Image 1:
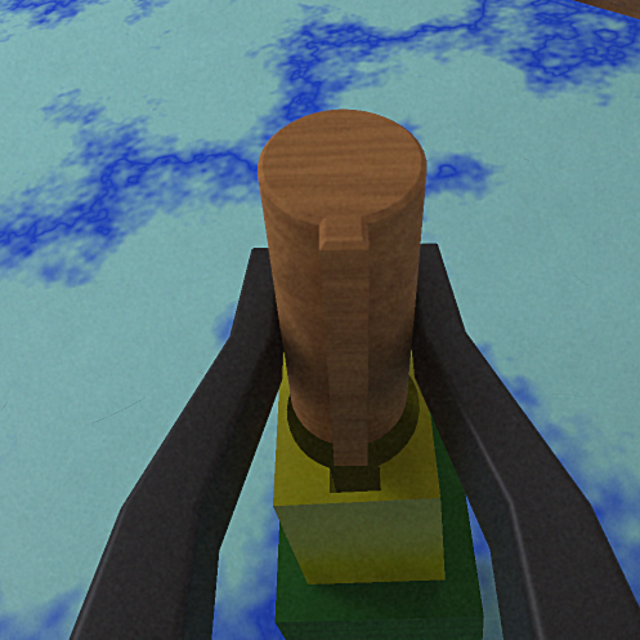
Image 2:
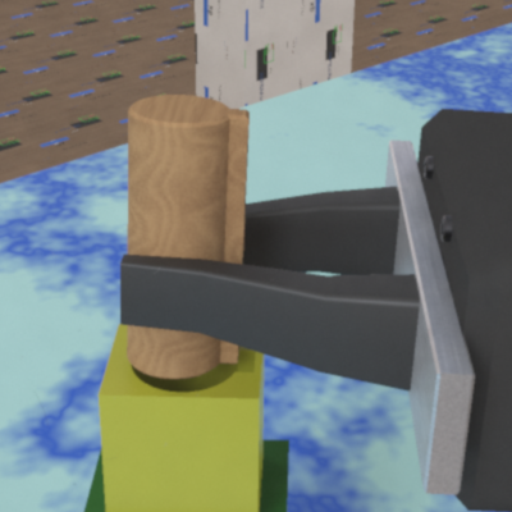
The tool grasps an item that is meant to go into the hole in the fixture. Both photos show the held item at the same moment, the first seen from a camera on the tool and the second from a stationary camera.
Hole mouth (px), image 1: [352, 405]
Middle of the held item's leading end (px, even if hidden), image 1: [348, 390]
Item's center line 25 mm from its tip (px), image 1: [345, 307]
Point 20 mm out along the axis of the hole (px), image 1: [338, 338]
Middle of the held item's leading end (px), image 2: [175, 356]
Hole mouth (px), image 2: [185, 359]
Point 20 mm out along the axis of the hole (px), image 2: [183, 279]
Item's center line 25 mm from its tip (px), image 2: [177, 248]
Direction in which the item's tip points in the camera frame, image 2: [-0.07, 0.93, 0.35]
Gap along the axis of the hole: 1.1 mm
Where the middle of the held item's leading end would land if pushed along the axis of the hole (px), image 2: [175, 360]
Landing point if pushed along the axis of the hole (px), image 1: [349, 394]
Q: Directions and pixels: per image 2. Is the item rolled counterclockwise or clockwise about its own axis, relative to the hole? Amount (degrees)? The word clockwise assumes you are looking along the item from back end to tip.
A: 0°
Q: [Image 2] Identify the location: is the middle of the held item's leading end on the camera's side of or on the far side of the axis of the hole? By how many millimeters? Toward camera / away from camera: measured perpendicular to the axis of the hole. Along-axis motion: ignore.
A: 0.2 mm to the camera's side
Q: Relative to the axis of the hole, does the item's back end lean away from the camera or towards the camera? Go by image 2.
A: Away
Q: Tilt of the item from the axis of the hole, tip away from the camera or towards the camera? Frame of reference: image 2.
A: Towards
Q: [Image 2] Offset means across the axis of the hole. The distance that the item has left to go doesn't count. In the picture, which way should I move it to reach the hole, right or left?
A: right
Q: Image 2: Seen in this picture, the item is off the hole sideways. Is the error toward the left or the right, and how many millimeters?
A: Toward the left, 2.2 mm
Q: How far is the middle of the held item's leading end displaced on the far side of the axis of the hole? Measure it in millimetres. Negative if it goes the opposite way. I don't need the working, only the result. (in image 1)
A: 2.2
